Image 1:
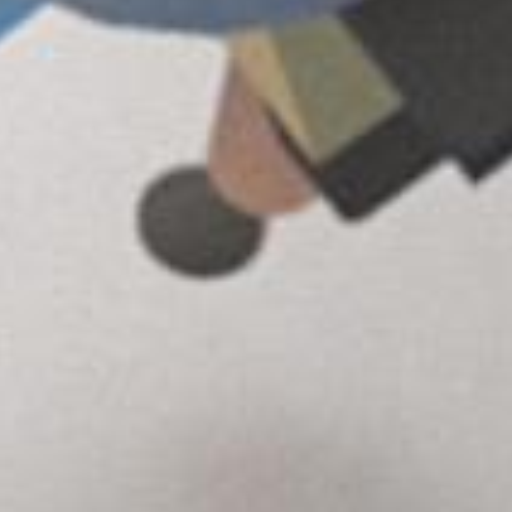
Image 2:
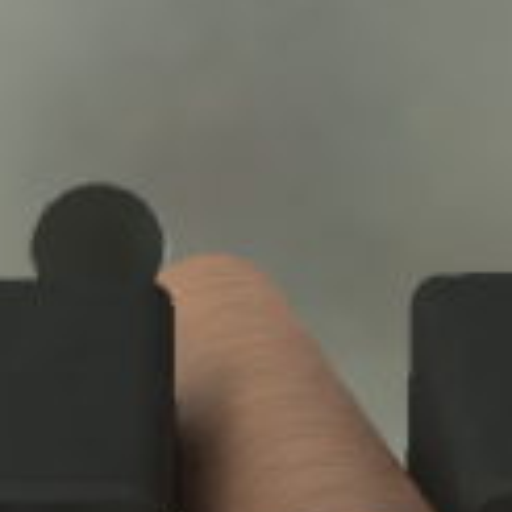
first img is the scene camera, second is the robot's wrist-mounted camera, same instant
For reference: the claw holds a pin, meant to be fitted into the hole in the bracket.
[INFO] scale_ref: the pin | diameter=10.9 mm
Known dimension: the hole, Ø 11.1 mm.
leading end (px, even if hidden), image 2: [211, 327]
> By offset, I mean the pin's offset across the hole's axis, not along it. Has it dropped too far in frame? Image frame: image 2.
Yes
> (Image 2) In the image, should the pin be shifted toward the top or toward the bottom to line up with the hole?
Toward the top
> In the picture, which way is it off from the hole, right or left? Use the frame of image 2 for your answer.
right
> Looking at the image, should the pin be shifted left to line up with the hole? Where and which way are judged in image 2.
Yes
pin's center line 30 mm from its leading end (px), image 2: [270, 455]
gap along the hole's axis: 25.1 mm
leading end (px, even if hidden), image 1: [269, 161]
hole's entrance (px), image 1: [202, 220]
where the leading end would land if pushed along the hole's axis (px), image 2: [200, 262]
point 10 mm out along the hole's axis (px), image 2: [94, 273]
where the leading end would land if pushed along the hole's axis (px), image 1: [246, 300]
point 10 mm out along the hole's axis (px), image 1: [210, 166]
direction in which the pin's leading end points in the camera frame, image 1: [-0.11, 0.33, 0.94]
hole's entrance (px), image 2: [98, 250]
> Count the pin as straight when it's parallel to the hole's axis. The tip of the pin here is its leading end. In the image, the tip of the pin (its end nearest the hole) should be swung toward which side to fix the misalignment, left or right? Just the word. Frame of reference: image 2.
right
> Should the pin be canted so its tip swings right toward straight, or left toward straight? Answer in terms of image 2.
Right
